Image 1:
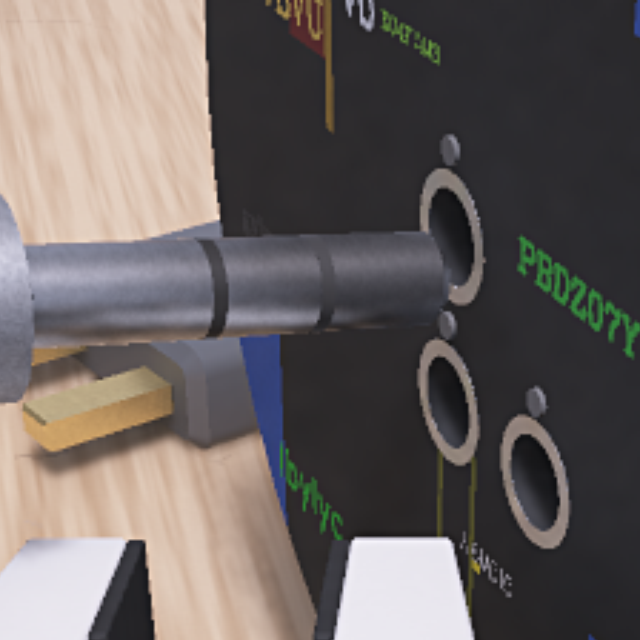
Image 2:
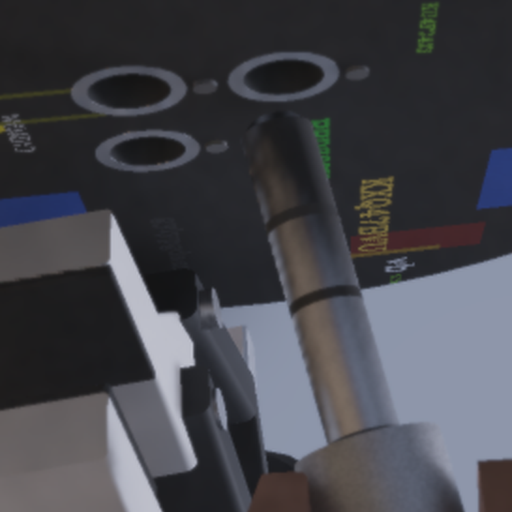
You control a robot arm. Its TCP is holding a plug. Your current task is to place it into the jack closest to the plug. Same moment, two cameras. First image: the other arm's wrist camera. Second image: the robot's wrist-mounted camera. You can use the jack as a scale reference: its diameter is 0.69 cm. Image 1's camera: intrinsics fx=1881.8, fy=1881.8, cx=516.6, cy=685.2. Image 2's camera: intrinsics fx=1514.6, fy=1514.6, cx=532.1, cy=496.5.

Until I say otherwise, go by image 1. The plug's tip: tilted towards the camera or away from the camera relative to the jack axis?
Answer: away
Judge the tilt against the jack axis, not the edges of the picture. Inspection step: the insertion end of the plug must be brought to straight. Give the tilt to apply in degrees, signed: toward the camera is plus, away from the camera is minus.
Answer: 3°
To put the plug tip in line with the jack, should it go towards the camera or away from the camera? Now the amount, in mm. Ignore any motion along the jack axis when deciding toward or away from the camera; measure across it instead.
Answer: away, 2.1 mm
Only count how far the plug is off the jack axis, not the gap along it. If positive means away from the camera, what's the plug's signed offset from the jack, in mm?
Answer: -2.1 mm
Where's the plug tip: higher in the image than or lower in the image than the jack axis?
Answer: lower
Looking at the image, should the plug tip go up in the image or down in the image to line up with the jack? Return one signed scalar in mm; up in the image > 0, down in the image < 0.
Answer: 2.5
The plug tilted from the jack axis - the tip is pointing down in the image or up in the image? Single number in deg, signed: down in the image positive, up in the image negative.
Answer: 7
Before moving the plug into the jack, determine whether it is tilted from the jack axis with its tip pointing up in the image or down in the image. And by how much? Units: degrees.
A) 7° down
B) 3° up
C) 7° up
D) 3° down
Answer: A
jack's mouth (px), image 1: [451, 237]
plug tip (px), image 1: [435, 278]
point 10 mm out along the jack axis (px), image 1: [321, 261]
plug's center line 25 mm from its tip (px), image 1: [82, 294]
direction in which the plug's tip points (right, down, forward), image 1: [0.86, -0.15, 0.48]
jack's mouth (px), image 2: [283, 77]
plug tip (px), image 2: [273, 123]
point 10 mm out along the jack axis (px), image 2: [299, 187]
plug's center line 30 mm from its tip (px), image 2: [367, 447]
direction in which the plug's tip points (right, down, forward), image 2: [-0.29, -0.95, 0.13]
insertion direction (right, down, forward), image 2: [-0.16, -0.98, 0.15]
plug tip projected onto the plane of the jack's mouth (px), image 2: [269, 93]
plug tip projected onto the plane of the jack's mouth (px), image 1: [471, 271]
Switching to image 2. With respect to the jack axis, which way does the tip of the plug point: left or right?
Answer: left
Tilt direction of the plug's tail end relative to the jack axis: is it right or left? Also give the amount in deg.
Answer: right, 8°
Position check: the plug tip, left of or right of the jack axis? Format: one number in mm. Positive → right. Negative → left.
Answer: -1.4
